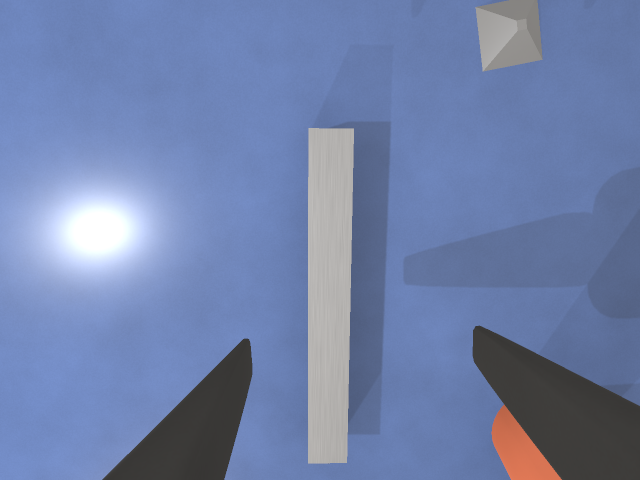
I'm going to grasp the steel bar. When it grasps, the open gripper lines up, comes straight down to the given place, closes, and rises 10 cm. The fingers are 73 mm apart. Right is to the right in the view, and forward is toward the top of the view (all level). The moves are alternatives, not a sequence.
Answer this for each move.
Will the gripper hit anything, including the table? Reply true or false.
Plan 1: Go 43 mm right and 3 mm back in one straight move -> false
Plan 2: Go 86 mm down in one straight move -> true
